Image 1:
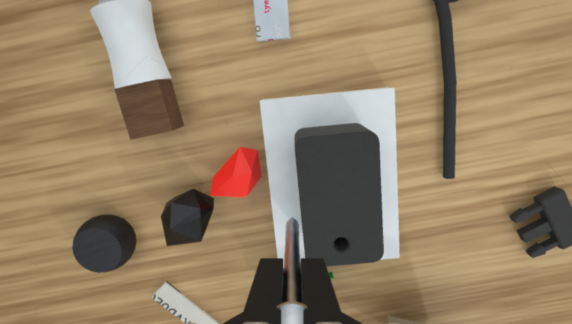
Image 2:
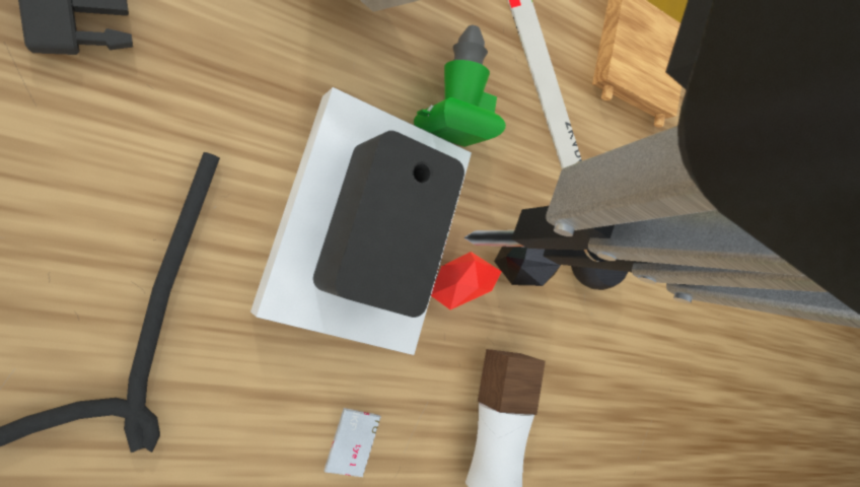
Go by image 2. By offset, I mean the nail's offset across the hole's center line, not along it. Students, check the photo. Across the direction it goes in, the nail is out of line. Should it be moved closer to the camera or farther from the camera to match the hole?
Closer
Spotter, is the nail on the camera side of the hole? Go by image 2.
No
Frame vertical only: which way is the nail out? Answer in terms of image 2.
Toward the bottom
